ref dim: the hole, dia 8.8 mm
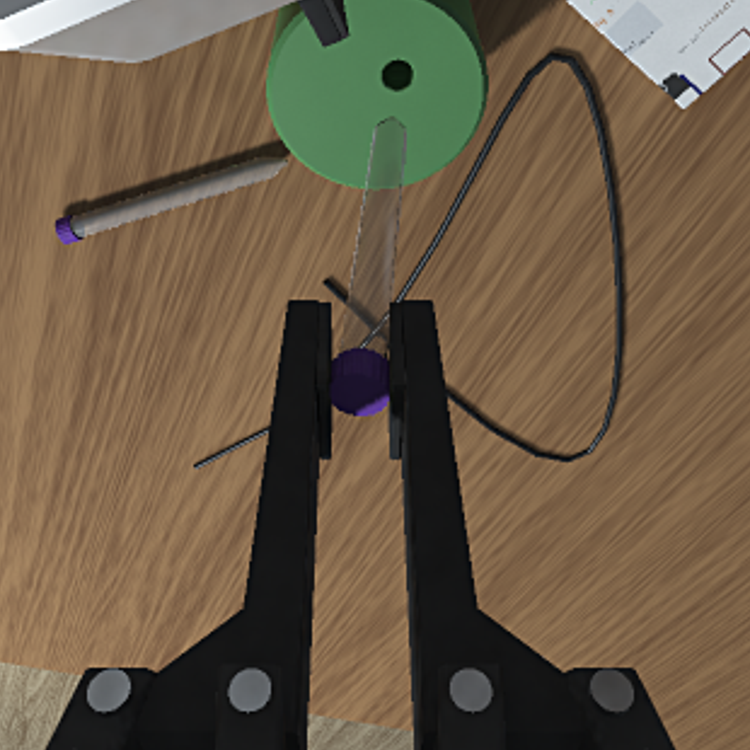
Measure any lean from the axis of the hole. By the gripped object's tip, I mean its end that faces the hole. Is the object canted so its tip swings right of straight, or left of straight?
Right
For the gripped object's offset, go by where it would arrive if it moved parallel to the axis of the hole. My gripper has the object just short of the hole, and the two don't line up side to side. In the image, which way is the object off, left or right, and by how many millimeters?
Left, 2.3 mm
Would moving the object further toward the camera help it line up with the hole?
No
